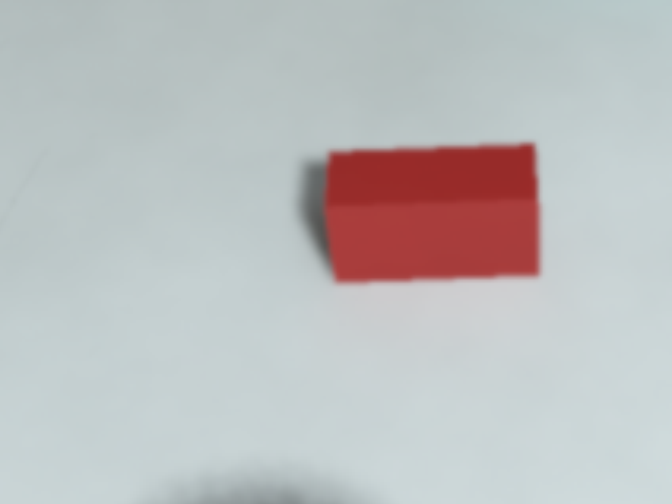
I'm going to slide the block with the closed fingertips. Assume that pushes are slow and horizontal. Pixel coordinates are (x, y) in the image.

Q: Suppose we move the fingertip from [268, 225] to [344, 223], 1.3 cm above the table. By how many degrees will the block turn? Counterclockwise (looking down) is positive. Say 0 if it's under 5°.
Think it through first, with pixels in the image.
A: In the image, it goes mostly right.
The center of mass is at [434, 213]. Projected to the push's height, it's at [435, 219].
The push's line passes through the center of mass.
Pushing right, through the center of mass, slides it with almost no turn.
Answer: 0
